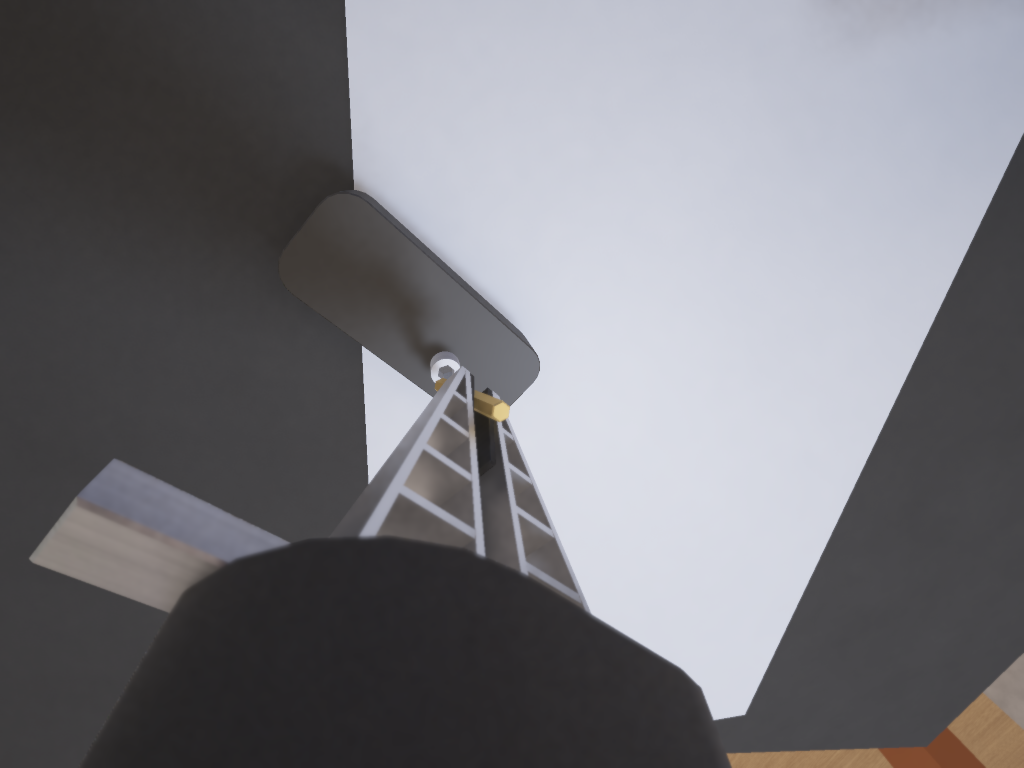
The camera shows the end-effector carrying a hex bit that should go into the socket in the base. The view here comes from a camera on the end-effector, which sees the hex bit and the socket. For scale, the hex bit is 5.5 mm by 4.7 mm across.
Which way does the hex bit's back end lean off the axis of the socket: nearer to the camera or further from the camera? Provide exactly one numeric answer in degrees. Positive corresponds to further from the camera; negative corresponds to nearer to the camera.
-14.1

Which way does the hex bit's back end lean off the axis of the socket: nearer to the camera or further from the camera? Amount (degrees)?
nearer, 14.1°

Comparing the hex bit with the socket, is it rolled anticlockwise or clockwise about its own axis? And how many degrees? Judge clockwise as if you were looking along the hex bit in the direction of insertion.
clockwise, 0.9°

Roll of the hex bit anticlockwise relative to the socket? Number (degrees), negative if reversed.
-0.9

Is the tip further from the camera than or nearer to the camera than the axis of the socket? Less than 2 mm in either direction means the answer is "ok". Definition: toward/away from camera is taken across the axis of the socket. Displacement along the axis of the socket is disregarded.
ok

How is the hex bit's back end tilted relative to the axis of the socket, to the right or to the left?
right

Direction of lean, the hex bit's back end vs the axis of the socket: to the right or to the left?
right

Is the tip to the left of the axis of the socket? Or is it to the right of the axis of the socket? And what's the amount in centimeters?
left, 0.2 cm

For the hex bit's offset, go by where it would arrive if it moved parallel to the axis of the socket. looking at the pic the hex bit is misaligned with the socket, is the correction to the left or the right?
to the right

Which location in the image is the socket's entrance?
[446, 373]

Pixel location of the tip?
[441, 385]

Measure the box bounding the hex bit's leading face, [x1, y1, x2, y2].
[434, 378, 448, 393]

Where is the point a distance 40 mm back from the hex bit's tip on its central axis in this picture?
[487, 405]

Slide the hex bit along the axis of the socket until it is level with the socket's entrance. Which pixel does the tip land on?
[440, 377]
